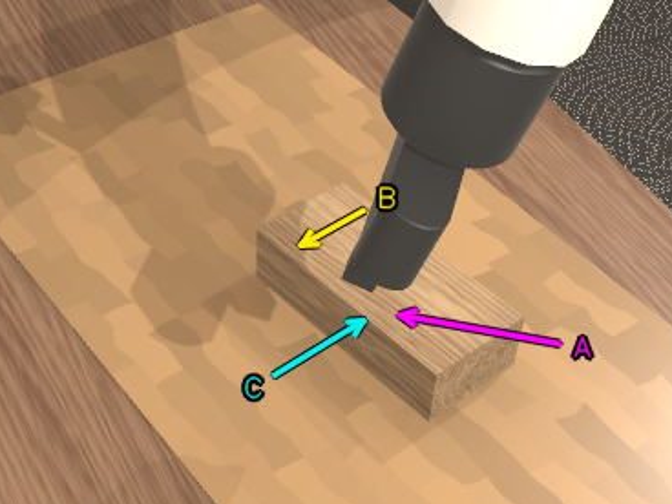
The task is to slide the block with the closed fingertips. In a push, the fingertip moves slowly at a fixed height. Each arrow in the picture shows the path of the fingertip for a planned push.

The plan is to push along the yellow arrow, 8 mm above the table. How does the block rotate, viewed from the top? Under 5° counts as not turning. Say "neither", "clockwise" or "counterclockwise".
counterclockwise
